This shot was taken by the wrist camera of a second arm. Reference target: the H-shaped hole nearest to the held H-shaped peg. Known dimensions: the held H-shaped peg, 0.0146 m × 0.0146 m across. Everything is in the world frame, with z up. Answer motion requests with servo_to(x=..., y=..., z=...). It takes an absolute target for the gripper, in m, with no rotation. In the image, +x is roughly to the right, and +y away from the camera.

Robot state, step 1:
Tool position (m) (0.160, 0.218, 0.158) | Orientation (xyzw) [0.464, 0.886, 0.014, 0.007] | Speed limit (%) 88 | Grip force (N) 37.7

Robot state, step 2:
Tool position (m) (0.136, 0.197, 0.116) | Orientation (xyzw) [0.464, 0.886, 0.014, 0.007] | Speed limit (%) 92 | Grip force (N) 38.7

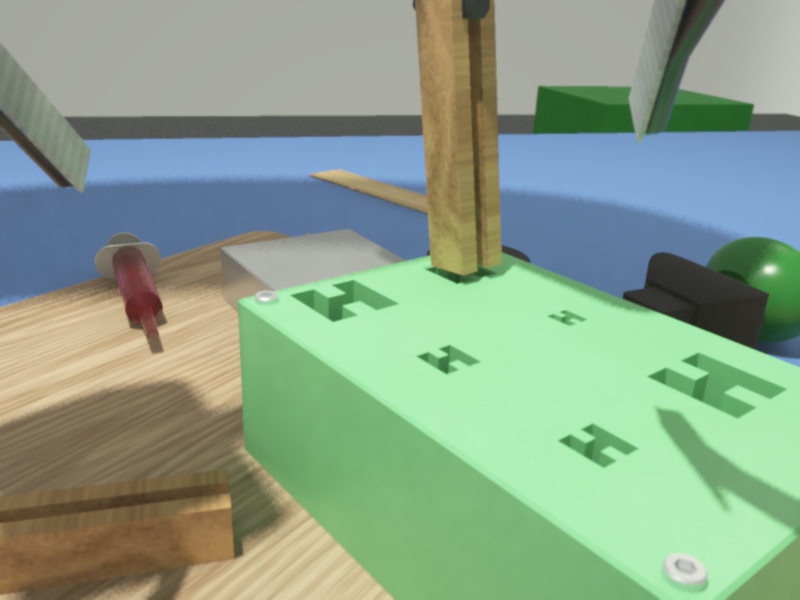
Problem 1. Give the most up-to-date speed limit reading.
92%

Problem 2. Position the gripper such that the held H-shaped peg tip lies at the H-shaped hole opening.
servo_to(x=0.134, y=0.199, z=0.113)
